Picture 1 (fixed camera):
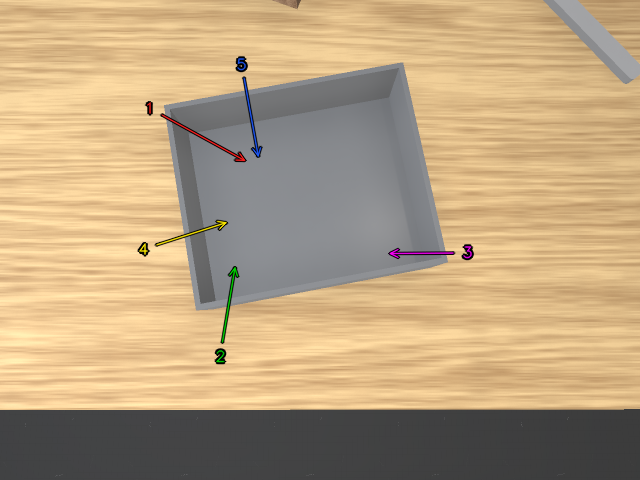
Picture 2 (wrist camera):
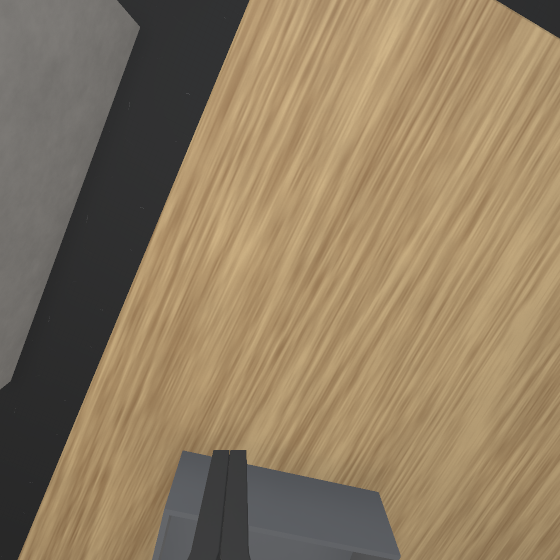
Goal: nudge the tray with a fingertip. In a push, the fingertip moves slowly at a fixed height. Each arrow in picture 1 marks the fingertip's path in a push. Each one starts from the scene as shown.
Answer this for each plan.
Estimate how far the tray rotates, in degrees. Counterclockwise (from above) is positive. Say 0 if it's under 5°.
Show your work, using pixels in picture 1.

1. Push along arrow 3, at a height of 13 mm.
Center of mass: [304, 193]
Path: [453, 253] to [390, 253]
Looking along the push, its line passes 50 mm left of the center of mass.
Pushing on the left turns it clockwise.
Answer: -9

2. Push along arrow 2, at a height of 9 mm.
Center of mass: [304, 193]
Path: [222, 342] to [234, 267]
Looking along the push, its line passes 49 mm left of the center of mass.
Pushing on the left turns it clockwise.
Answer: -12
